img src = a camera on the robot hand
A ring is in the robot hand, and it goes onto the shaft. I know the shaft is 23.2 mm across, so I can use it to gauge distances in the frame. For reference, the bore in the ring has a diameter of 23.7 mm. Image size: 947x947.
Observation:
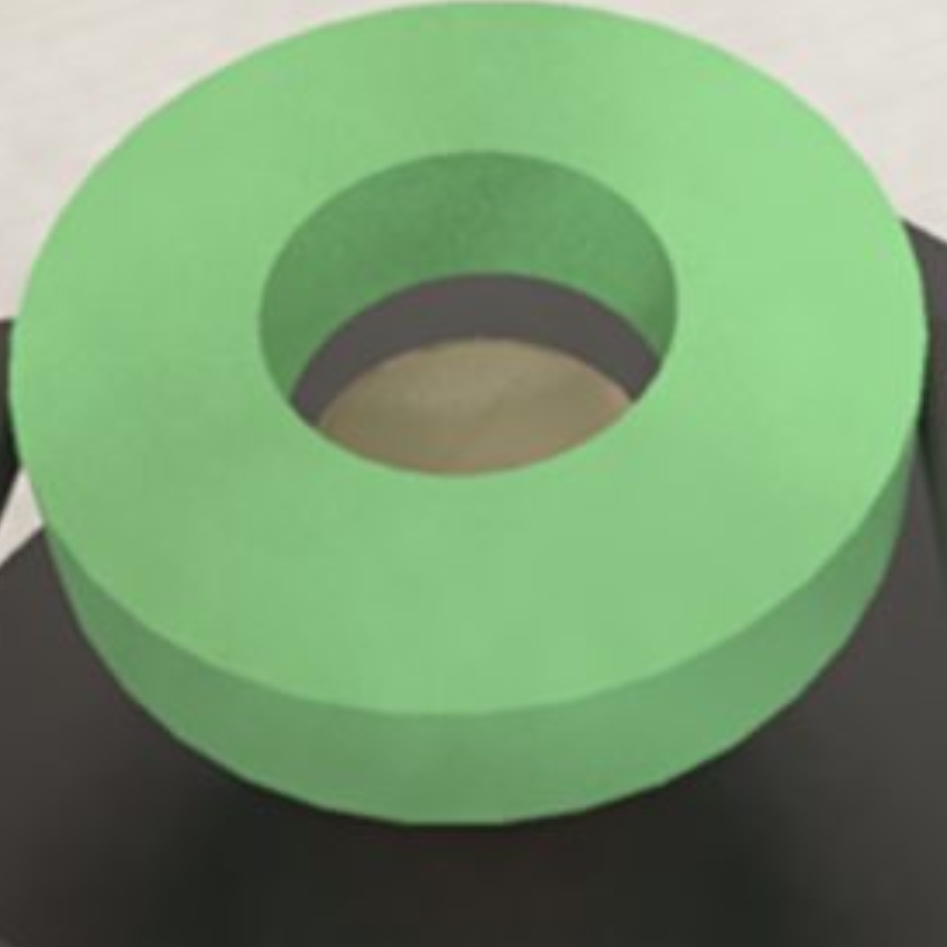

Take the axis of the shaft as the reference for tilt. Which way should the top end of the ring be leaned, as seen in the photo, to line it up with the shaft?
Right
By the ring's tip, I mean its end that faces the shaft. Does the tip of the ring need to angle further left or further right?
Further left
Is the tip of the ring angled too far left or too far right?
Too far right
